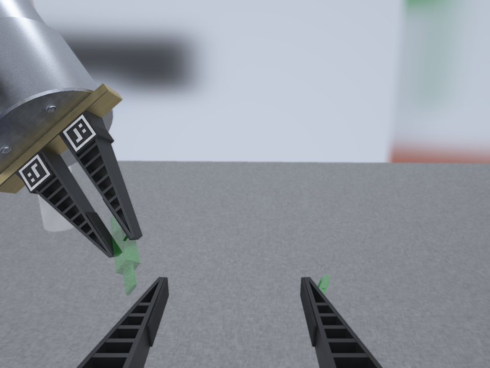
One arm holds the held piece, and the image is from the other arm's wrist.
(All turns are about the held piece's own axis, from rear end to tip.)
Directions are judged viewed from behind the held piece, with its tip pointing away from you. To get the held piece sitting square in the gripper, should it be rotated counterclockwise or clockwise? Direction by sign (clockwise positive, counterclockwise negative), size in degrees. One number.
-16
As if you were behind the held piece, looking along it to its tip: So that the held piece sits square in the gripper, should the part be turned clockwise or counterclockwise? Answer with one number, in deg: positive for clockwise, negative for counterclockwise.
-16
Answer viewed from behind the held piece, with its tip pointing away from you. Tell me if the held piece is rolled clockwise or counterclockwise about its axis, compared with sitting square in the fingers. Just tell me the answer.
Clockwise
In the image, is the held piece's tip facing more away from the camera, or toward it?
Toward
